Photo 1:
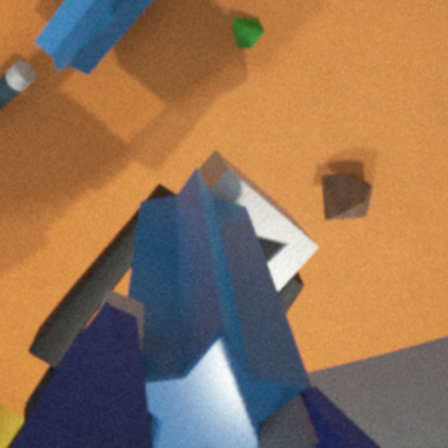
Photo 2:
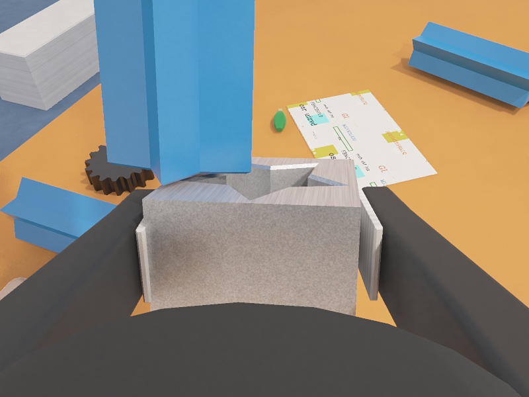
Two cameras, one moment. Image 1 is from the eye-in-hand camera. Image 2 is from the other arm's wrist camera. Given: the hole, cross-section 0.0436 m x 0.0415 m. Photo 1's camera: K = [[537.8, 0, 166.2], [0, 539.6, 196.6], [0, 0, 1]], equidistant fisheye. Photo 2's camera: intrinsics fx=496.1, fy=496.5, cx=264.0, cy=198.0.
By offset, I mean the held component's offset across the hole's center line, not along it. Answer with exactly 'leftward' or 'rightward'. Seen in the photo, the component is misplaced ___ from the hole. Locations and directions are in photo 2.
leftward

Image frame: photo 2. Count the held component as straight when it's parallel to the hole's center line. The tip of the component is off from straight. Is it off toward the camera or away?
away

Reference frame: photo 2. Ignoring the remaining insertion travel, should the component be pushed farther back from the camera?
No.

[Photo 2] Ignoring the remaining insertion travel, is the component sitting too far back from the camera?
Yes.

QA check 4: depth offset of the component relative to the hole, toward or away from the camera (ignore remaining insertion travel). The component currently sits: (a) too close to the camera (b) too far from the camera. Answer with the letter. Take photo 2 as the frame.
b

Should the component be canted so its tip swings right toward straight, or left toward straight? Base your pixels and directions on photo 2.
Right

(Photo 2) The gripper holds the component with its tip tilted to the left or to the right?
The tip is tilted to the left.

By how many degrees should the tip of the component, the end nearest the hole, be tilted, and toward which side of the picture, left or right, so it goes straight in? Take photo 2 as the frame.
2° to the right
